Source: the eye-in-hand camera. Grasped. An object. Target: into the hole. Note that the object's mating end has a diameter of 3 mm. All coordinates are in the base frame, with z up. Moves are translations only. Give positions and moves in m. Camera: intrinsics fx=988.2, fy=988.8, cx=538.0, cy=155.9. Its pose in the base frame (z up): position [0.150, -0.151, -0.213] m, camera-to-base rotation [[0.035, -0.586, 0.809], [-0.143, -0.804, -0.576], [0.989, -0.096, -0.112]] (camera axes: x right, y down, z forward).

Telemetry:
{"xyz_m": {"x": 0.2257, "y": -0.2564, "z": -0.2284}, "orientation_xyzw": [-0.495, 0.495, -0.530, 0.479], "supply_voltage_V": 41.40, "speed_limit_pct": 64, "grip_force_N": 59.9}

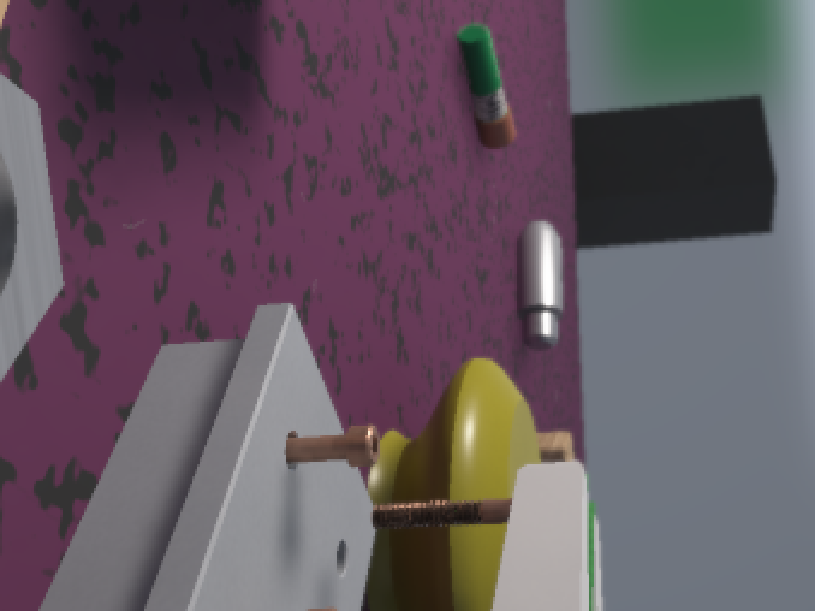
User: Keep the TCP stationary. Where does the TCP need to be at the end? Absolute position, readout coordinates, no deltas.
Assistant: {"x": 0.2257, "y": -0.2564, "z": -0.2284}
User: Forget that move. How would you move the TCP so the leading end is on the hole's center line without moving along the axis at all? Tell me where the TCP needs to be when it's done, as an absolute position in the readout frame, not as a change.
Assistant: {"x": 0.2253, "y": -0.2646, "z": -0.2284}
